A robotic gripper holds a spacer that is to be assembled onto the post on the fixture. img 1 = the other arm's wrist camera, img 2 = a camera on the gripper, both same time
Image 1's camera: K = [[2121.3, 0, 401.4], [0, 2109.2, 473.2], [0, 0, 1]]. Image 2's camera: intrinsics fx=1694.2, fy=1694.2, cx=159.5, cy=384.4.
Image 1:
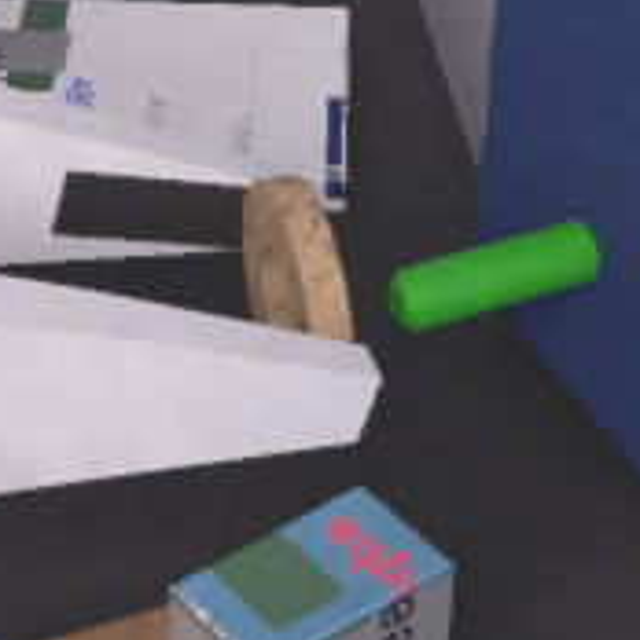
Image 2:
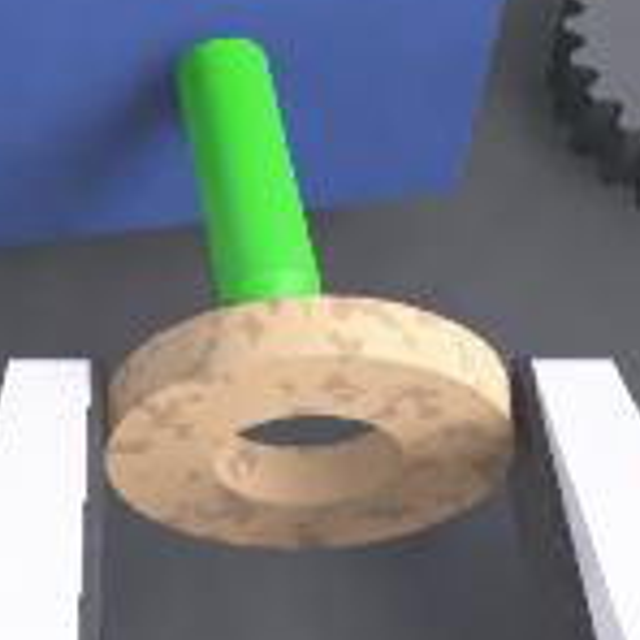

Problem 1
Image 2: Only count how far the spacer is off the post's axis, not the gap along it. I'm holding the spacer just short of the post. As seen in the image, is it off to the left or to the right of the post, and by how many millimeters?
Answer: To the right, 0.9 mm
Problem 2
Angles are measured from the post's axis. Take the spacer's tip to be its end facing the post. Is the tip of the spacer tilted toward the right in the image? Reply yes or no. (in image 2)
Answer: yes
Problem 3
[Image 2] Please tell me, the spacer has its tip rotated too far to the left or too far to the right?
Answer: Too far to the right.
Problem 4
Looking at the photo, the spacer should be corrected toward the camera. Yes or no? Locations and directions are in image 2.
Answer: No
